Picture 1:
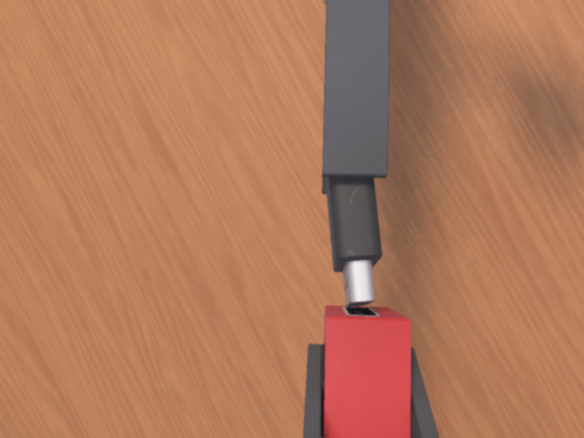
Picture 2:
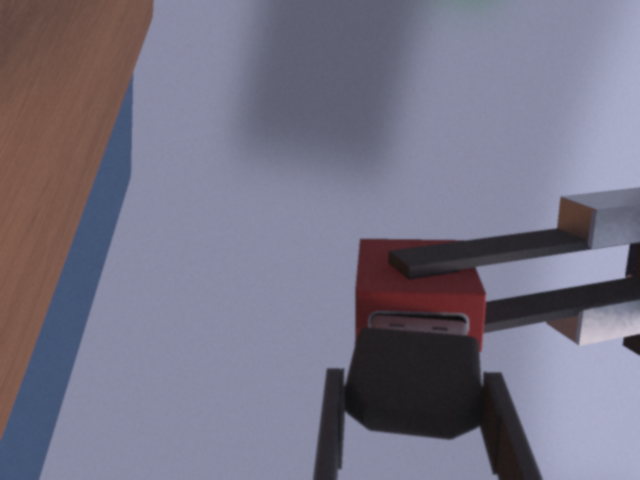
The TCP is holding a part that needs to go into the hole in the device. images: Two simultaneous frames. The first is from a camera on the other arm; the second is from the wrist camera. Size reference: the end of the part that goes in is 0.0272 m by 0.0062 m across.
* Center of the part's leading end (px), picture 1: (359,304)
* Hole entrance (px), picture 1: (359,311)
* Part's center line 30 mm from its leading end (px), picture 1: (348,191)
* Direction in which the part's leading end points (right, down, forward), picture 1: [0.07, 0.97, -0.21]
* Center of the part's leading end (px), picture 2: (418,327)
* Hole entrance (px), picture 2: (418,324)
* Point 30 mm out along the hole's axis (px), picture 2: (425,381)
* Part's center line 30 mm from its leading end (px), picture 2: (412,395)
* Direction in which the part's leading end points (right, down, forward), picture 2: [0.19, -0.41, 0.89]
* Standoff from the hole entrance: 1.7 mm
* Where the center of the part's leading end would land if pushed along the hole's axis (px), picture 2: (418,324)
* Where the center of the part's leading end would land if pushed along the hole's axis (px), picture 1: (359,311)
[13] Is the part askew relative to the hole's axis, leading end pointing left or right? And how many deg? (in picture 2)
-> Right, 6.9 degrees
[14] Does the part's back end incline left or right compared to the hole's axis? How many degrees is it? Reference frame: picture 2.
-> Left, 6.9 degrees
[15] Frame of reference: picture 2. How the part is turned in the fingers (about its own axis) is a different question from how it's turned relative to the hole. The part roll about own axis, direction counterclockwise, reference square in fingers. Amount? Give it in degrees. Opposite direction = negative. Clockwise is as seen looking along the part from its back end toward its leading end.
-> 0.4
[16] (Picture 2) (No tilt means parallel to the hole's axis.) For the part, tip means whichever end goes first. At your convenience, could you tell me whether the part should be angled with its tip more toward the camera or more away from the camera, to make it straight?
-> Away
